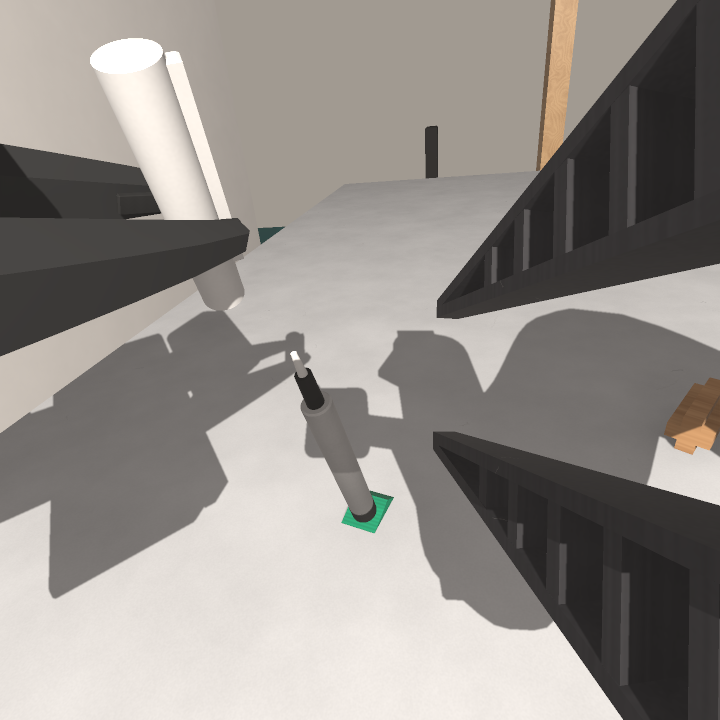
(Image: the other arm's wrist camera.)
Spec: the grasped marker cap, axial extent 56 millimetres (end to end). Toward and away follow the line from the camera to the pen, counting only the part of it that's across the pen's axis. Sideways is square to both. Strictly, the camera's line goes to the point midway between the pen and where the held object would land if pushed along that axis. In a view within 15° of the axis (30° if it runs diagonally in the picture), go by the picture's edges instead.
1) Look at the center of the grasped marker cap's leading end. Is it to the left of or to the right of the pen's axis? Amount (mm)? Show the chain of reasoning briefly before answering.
Leading end at (224,294), pen at (293,353)
Gap along the axis ≈ 24.0 mm
Pushed straight on, it lands at (258,360)
Its miss has a component of 34.2 px left
Scale that way ≈ 3.49 px/mm
Offset = 34.2 / 3.49 = 9.8 mm
So: Left, 9.8 mm
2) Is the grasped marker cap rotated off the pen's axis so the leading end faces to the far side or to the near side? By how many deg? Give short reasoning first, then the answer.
If it were straight, the grasped marker cap would be seen about 60° from end-on
It's seen about 42° from end-on
Its back end leans 60 - 42 = 18° to the near side, so its leading end points to the far side
So: Far side, 18°
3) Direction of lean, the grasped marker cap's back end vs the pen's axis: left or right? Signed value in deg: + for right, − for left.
+5
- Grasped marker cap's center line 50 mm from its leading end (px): (143,96)
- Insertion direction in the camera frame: [0.21, 0.70, 0.69]
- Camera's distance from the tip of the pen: 13.3 cm
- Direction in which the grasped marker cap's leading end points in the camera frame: [0.00, 0.52, 0.85]
